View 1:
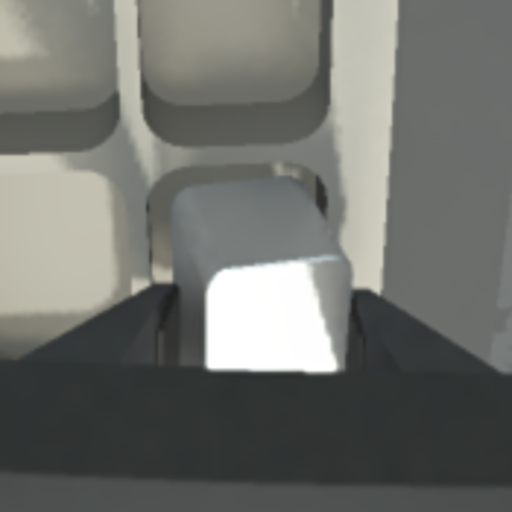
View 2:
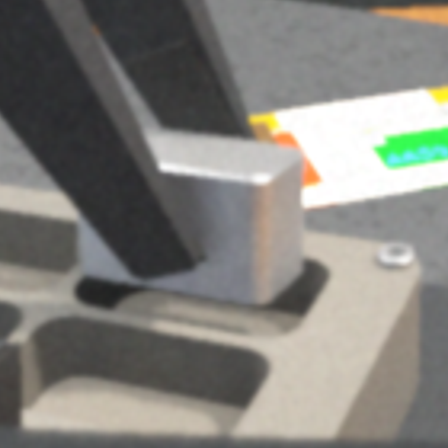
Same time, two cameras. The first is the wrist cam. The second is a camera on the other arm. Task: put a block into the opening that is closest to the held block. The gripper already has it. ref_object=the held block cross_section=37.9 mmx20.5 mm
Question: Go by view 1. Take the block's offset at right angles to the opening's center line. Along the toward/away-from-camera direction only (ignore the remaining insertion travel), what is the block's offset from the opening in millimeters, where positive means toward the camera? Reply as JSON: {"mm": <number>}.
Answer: {"mm": 2}
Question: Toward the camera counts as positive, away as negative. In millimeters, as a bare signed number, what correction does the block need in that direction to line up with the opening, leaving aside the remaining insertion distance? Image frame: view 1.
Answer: -2
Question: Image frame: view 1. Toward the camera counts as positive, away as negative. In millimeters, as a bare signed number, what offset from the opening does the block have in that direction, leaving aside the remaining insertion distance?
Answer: 2
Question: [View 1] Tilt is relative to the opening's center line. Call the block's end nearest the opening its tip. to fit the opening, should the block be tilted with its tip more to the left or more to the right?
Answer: right
